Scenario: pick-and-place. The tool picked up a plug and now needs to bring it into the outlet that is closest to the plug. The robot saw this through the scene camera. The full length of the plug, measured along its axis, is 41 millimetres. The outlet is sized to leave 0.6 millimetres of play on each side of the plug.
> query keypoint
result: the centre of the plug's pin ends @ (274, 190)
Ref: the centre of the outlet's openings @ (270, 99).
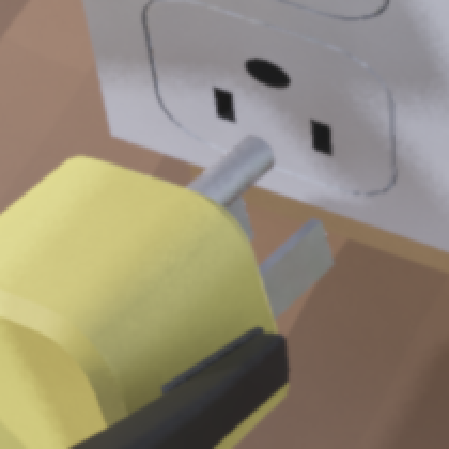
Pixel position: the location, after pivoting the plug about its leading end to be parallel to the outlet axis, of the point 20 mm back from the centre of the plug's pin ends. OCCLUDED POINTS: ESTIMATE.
(204, 338)

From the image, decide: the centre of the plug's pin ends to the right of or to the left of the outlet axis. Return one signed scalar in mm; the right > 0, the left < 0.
5.0

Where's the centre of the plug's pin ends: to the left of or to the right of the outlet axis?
right

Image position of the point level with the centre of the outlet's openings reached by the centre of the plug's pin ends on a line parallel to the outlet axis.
(310, 113)

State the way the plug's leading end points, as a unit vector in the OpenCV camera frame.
[0.63, -0.49, 0.60]

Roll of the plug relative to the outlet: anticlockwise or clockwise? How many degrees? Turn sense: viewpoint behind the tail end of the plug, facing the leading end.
23.0° anticlockwise

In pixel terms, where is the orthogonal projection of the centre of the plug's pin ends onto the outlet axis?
(233, 176)

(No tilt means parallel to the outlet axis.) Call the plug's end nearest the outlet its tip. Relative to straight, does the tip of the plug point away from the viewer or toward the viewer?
away

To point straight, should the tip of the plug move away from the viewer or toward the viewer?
toward

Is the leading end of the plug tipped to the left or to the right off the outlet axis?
right

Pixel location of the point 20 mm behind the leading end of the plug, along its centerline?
(158, 293)

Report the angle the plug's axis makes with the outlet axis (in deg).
21.4
